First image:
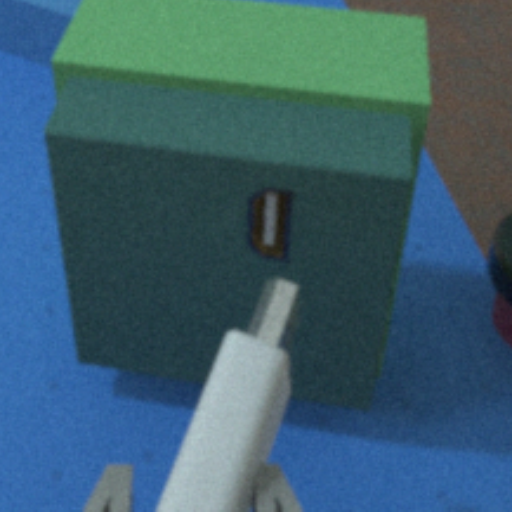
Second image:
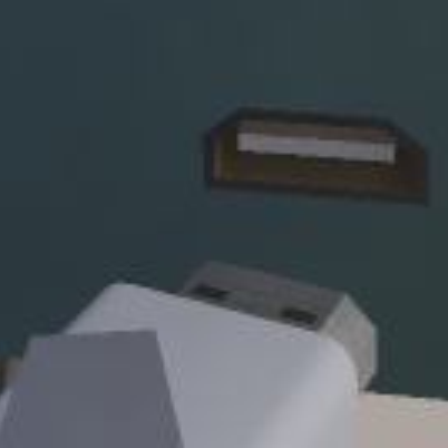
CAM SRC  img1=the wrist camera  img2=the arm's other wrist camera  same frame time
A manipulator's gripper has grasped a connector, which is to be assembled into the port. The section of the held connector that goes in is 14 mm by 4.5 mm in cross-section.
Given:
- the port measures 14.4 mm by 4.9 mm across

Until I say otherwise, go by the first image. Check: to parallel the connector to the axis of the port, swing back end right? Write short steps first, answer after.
Tip at (283, 298)
20 mm back along its center line: (229, 446)
If it were straight, that would be at (267, 442)
The difference has a component of 37.0 px left
At about 8.06 px/mm, that's 37.0 / 8.06 = 4.6 mm
Its back end leans asin(4.6 / 20) = 13° that way, so its tip points right
Final answer: Yes
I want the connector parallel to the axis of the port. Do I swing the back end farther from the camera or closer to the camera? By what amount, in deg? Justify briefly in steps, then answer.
If it were straight, the connector would be seen about 55° from end-on
It's seen about 70° from end-on
Its back end leans 70 - 55 = 15° farther from the camera, so its tip points closer to the camera
Final answer: 15° closer
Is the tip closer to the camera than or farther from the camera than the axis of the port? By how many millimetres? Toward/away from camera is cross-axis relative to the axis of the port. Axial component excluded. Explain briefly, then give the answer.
The first image: tip at (283, 298), port at (269, 224)
The second image: tip at (276, 309), port at (314, 155)
Let g be the gap along the axis, d the offset away from the first image's camera, and s the offset to the right in the first image
s ≈ 3.4 mm
In the first image it looks 9.5 mm out along the axis: 0.77 g + 0.63 d - 0.01 s = 9.5
In the second image it looks -0.9 mm across the axis (right is positive): -0.99 d + 0.12 s = -0.9
Solving: g = 11.3 mm, d = 1.3 mm
Final answer: 1.3 mm farther
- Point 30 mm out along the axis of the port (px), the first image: (241, 420)
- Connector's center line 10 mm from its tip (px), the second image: (218, 383)
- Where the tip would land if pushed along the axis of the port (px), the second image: (295, 194)
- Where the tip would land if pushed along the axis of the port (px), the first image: (290, 234)
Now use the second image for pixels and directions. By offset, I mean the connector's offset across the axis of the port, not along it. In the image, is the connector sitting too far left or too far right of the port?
Left
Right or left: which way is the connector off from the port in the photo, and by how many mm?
Left, 0.9 mm
